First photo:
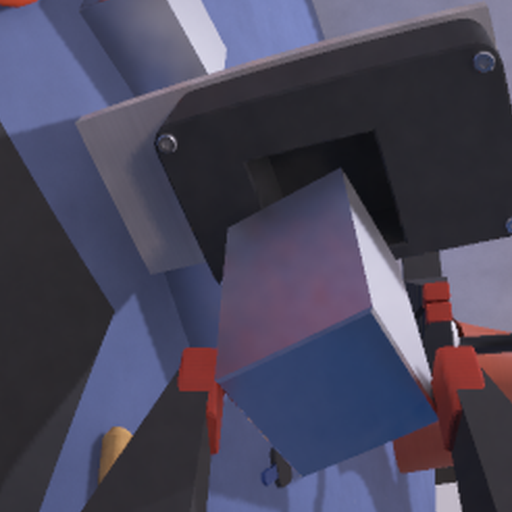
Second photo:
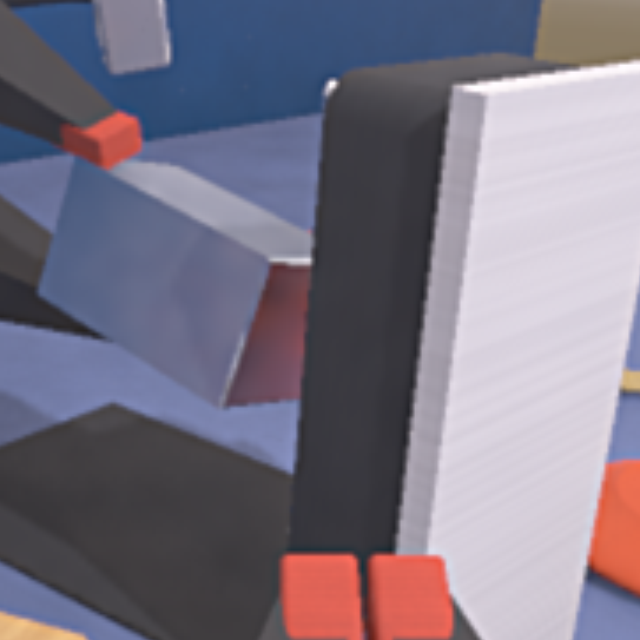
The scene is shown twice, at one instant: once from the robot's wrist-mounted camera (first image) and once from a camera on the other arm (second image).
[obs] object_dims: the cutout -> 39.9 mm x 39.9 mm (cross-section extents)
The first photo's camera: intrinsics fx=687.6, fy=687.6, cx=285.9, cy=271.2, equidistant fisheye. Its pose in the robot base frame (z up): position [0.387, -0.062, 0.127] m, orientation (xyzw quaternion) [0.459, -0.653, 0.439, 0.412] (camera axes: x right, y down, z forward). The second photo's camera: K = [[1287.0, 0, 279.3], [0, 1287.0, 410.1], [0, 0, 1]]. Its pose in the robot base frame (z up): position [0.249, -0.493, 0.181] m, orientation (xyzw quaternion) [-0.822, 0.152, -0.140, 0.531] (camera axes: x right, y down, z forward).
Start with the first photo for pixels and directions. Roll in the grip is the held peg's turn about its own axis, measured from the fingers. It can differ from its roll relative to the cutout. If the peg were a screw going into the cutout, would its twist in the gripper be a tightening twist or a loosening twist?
It would be a loosening twist of 30 degrees.
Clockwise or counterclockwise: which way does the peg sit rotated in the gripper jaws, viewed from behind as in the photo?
Counterclockwise
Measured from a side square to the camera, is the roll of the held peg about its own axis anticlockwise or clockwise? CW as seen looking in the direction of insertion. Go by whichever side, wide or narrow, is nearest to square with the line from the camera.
Anticlockwise
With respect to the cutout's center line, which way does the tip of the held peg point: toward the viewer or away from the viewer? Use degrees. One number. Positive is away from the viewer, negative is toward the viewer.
4
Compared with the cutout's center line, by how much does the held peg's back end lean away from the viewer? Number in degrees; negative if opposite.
-4
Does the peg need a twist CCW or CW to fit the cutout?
It needs a 12° twist CW.
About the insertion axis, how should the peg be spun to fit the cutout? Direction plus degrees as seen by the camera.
CW 12°
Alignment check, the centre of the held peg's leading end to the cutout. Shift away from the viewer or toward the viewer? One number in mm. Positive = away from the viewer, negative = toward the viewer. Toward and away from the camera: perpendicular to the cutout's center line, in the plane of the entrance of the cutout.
-0.2
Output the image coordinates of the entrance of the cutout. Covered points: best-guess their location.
(327, 203)
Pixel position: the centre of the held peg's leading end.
(315, 245)
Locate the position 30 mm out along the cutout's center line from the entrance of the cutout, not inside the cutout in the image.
(320, 258)
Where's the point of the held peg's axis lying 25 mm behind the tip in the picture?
(321, 296)
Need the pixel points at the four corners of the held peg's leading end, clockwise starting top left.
(231, 227), (339, 169), (394, 262), (293, 312)
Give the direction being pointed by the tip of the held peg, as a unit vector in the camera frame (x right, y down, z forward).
[-0.03, -0.54, 0.84]
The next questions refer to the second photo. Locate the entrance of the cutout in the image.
(378, 357)
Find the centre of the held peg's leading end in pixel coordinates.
(294, 334)
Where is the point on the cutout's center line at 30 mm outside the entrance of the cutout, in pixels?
(273, 319)
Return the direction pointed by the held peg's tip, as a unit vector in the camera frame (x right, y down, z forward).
[0.72, 0.45, -0.52]
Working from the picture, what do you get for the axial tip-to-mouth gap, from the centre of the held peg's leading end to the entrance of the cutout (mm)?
23.9 mm
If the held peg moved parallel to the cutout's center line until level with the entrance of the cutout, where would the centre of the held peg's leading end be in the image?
(379, 365)
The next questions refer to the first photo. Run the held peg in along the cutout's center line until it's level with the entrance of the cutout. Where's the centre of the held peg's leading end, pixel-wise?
(321, 203)
